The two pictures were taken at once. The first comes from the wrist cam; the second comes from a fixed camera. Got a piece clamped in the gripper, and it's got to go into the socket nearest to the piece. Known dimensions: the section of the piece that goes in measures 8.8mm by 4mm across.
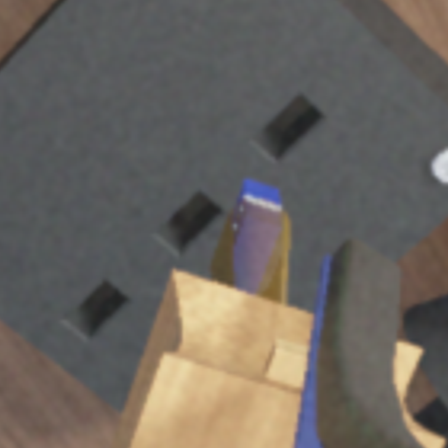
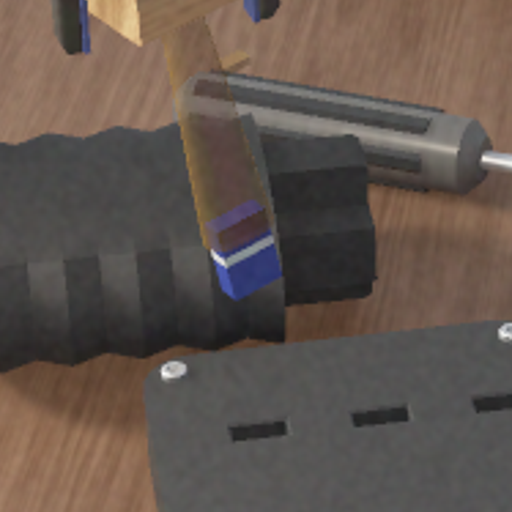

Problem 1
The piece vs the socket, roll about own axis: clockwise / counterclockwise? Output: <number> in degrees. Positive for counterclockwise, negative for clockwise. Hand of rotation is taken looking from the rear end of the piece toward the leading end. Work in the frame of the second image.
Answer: 23
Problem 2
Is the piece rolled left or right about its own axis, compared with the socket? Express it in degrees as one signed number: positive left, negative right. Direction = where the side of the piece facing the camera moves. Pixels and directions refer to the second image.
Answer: -23
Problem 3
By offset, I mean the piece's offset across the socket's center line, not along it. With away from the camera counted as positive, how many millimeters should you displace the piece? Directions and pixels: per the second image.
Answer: 2.3 mm
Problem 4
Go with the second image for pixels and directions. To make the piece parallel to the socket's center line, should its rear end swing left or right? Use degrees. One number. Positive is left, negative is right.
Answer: -10
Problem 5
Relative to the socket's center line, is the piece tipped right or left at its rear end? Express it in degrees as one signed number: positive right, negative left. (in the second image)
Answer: -10
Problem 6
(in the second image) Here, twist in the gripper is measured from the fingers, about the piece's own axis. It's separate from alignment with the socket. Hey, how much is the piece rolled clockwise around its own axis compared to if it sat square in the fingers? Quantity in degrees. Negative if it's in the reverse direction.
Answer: -14
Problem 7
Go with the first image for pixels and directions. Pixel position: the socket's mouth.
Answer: [287, 129]
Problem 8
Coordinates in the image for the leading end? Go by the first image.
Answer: [249, 217]
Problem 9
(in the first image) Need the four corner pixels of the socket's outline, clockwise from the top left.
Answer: [252, 140], [299, 95], [323, 117], [275, 162]
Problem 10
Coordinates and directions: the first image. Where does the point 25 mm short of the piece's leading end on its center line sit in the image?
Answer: [250, 302]
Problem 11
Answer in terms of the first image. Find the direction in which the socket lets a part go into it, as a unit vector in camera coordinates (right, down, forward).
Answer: [0.02, -0.53, 0.85]
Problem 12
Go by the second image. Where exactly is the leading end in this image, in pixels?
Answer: [252, 284]
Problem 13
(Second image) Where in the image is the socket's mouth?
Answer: [259, 429]
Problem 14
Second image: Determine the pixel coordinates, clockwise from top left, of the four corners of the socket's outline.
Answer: [229, 425], [285, 418], [289, 433], [233, 440]
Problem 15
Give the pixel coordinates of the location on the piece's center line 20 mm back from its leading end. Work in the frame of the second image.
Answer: [224, 176]
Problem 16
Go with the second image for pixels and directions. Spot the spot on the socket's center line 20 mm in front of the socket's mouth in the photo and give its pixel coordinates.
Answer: [253, 324]
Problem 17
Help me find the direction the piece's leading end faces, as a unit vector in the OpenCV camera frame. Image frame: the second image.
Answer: [0.21, 0.85, 0.48]
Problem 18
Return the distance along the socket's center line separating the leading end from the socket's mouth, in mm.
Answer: 28.8
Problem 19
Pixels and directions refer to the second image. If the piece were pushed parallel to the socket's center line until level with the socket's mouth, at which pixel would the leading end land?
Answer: [261, 437]
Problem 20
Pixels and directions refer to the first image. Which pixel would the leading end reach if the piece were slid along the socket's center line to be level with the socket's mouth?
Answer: [274, 117]
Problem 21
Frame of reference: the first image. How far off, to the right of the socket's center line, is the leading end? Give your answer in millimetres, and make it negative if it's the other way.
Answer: -2.0
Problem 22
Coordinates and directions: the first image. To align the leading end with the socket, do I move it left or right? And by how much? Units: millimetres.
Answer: 2.0 mm right
